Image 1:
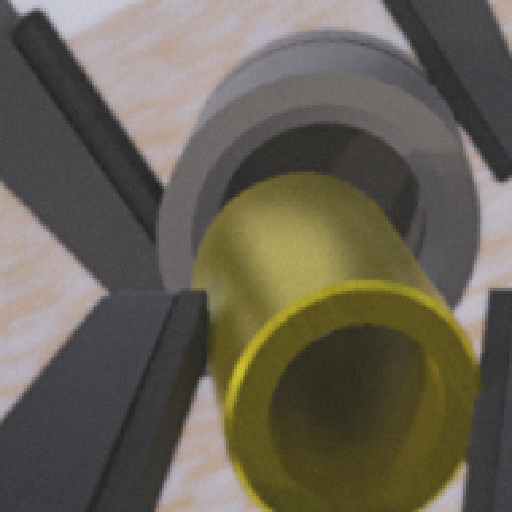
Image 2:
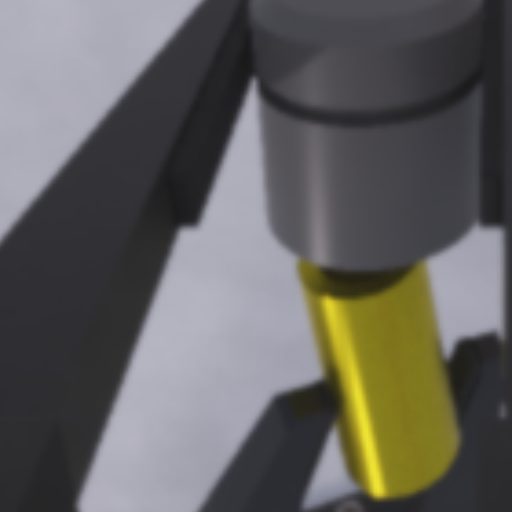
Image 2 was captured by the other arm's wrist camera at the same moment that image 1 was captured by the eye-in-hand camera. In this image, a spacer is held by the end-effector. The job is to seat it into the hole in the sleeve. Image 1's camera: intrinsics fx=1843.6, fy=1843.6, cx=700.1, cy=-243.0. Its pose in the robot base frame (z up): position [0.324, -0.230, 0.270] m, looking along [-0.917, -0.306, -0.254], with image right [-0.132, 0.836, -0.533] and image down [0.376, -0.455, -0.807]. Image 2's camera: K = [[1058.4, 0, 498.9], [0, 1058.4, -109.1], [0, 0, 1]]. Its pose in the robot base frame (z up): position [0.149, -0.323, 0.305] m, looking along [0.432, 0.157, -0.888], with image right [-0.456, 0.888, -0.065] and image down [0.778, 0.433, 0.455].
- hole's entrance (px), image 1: (321, 230)
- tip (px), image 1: (297, 274)
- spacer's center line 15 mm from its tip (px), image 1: (327, 342)
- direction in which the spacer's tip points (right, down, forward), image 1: [-0.32, 0.01, 0.95]
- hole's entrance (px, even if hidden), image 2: (376, 200)
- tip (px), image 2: (360, 253)
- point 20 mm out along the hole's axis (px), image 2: (383, 364)
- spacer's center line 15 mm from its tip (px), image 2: (383, 363)
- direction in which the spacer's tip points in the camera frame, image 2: [-0.12, -0.92, -0.37]
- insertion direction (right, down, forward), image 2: [0.00, -0.95, -0.31]
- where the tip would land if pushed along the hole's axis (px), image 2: (358, 198)
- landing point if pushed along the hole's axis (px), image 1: (300, 250)
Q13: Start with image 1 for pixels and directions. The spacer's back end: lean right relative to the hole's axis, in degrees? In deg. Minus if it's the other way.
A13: 8
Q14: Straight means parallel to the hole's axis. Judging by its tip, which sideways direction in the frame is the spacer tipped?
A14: Left
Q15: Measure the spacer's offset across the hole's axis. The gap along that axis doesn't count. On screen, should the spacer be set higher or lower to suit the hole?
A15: higher
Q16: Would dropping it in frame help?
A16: No
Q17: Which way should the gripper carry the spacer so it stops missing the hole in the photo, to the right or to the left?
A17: It should carry it to the right.
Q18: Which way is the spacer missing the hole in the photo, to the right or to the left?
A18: It's missing it to the left.
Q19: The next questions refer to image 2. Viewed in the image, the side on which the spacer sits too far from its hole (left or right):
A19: Left
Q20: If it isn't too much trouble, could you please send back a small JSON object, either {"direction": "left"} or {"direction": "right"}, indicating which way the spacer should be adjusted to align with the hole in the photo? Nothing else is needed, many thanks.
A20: {"direction": "right"}
